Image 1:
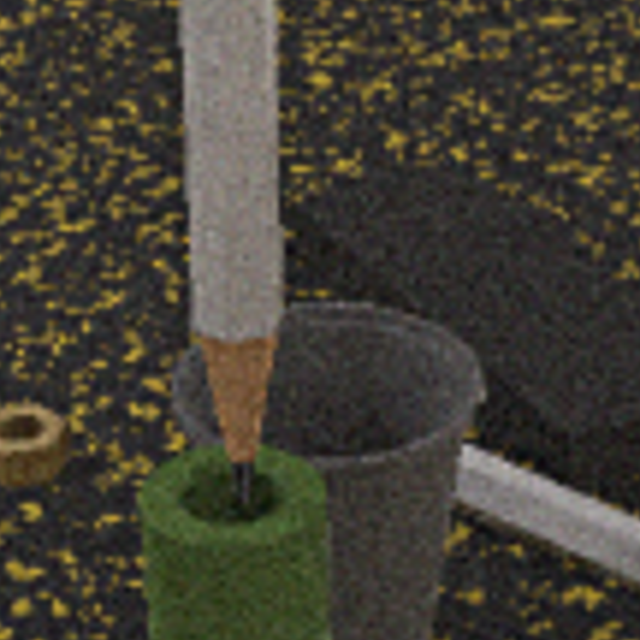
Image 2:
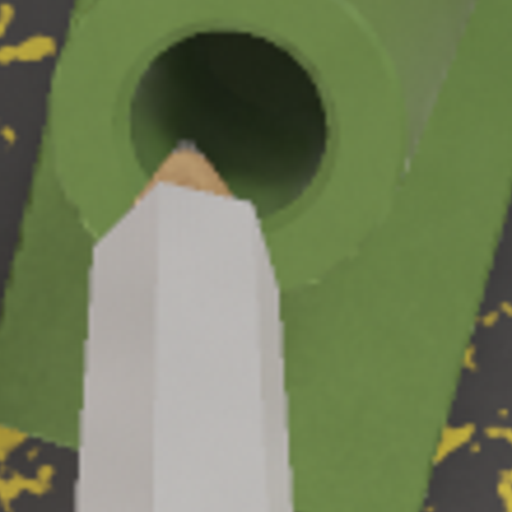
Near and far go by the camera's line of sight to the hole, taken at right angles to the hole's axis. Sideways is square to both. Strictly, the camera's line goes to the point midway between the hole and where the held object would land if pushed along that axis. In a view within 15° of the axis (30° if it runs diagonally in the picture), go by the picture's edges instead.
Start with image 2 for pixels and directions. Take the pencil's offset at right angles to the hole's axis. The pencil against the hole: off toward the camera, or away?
away
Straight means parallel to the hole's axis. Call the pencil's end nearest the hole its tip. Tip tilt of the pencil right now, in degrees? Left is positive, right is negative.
+9°
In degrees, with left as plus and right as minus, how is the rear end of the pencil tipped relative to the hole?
-9°
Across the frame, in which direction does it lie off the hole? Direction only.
left
